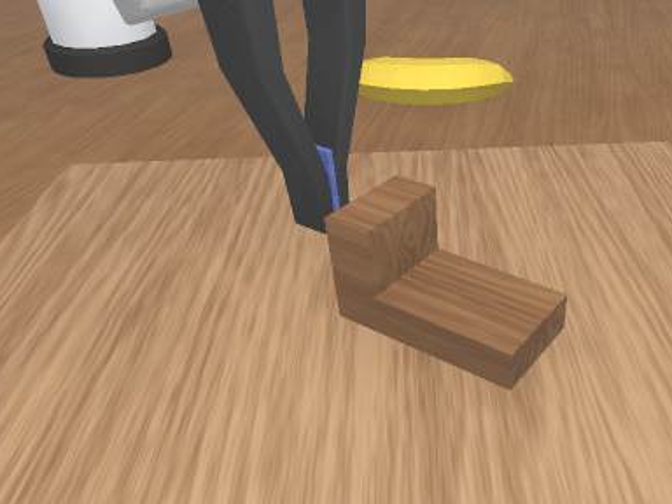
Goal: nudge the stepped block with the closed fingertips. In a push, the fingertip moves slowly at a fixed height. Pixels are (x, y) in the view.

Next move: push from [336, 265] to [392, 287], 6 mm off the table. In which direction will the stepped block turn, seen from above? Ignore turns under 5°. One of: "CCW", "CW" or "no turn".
no turn
